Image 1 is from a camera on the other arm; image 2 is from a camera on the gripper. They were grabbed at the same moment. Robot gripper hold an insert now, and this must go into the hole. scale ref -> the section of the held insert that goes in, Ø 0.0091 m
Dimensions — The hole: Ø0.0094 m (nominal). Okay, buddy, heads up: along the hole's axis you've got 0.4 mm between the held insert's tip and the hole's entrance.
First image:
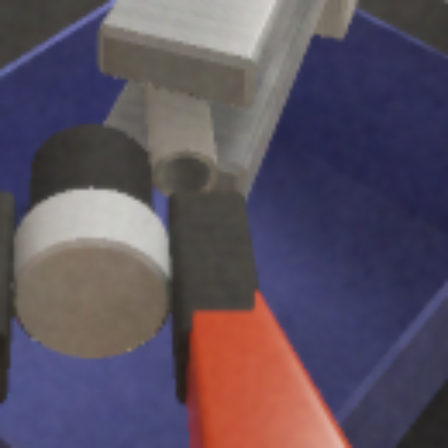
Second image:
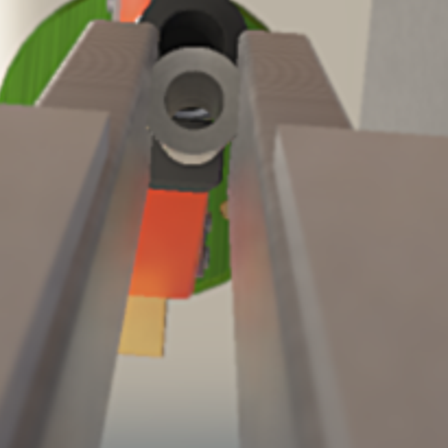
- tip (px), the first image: [185, 175]
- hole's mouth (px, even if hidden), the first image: [91, 172]
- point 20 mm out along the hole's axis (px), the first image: [90, 85]
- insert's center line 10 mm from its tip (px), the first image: [179, 125]
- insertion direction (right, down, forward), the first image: [-0.01, 0.48, -0.88]
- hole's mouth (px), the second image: [192, 41]
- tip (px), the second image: [192, 131]
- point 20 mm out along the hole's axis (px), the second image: [205, 11]
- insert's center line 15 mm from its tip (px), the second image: [193, 115]
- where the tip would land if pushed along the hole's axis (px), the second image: [191, 131]
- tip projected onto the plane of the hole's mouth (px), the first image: [185, 177]
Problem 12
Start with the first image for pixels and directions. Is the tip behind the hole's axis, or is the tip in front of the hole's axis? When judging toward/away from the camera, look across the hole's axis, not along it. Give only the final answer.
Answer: behind
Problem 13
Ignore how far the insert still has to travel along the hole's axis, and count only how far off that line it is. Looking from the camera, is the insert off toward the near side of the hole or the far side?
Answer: Far side
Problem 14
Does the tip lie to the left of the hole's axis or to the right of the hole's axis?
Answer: right
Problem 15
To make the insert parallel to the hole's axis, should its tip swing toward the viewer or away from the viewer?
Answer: toward
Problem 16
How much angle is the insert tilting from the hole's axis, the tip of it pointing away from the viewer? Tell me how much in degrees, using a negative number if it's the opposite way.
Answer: 4
